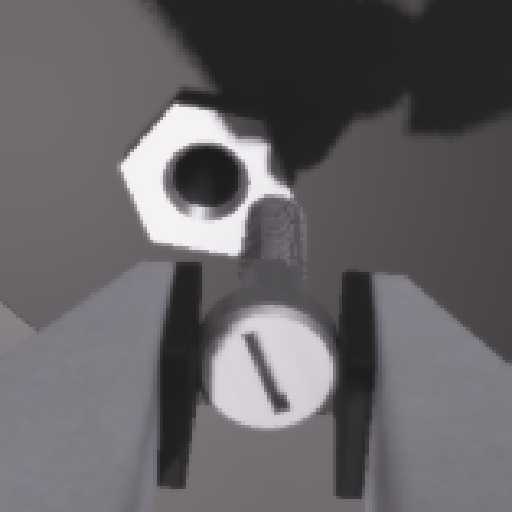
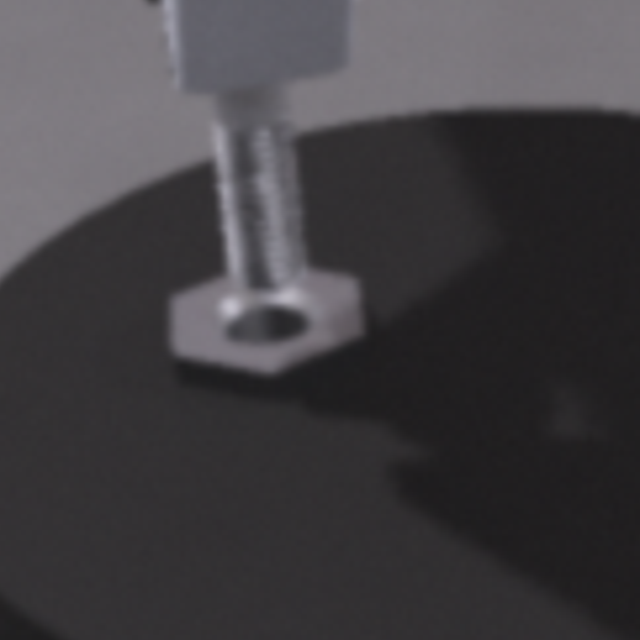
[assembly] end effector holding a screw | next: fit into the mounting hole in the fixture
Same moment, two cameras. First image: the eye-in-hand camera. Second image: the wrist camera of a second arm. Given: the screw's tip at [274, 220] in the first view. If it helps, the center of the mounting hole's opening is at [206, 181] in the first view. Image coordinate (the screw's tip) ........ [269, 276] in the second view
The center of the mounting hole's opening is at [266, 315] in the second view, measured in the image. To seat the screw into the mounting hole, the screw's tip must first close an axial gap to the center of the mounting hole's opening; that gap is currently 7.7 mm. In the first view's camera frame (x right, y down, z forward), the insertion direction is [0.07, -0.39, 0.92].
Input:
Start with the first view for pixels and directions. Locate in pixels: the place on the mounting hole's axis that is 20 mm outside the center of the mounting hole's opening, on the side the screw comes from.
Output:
[191, 272]

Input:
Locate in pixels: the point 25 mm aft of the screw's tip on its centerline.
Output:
[268, 351]

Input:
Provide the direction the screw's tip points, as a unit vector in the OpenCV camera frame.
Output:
[0.06, -0.38, 0.92]

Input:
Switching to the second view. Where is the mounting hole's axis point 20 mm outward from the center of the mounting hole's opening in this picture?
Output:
[241, 94]

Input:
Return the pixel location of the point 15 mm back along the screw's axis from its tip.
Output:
[251, 104]

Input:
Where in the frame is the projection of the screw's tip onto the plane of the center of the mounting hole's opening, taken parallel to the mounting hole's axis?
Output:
[278, 360]

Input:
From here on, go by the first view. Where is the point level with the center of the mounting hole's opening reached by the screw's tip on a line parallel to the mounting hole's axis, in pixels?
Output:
[276, 188]

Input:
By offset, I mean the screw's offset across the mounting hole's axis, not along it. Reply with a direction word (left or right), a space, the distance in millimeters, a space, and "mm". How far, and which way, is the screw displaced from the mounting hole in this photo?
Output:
right 7.0 mm

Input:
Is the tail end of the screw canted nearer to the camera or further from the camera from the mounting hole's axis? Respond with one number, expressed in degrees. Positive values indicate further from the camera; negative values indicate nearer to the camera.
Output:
0
